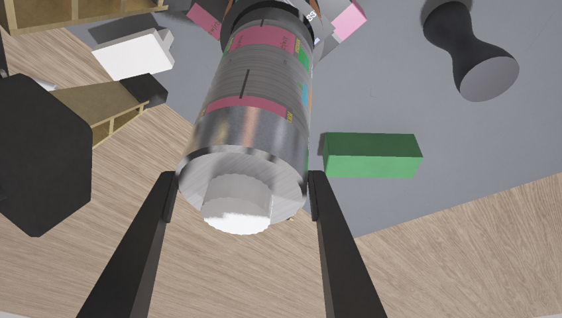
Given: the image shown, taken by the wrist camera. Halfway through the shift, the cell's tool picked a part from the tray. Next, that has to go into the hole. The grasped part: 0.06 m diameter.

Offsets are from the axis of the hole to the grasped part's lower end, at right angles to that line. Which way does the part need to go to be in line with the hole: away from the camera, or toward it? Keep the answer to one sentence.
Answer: It needs to go toward the camera.
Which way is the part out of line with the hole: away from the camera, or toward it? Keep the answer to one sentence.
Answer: It is out of line away from the camera.
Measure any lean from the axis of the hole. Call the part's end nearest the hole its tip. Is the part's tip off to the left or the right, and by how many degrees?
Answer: The right, 5°
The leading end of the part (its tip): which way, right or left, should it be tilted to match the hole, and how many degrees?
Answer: Left, 5°
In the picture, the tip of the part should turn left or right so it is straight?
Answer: left
